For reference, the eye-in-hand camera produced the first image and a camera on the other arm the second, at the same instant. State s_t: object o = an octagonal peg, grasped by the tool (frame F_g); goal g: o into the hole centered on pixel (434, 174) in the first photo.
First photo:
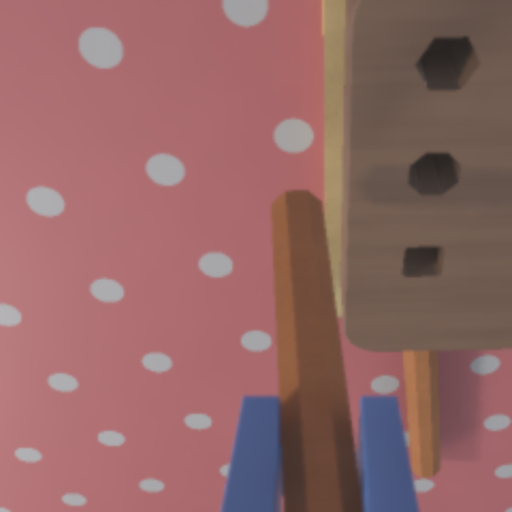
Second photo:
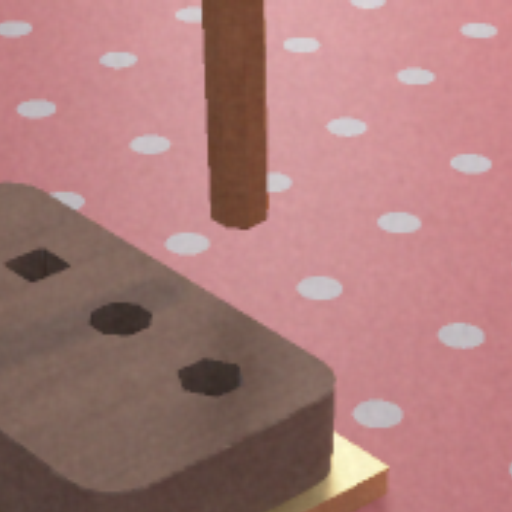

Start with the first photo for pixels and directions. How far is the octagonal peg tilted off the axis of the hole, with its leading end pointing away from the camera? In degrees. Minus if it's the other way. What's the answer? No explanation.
1

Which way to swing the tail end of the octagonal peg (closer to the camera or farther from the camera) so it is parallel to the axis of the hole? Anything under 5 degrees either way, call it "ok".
ok

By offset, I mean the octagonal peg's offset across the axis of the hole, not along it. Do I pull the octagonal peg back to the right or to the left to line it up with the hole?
right
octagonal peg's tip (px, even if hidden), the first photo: (296, 209)
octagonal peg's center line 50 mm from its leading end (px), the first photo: (314, 418)
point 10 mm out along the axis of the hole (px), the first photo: (441, 204)
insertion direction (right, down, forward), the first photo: [-0.02, -0.68, 0.73]
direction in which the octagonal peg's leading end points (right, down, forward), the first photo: [-0.08, -0.66, 0.74]
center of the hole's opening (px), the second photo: (120, 318)
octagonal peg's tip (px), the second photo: (239, 215)
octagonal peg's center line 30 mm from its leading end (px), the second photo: (235, 54)
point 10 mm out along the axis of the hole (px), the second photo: (117, 267)
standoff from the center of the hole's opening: 9.3 mm
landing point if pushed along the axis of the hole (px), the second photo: (239, 262)
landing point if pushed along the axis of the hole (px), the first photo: (296, 181)

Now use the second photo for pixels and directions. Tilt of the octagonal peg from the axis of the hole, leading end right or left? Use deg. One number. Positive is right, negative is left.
2
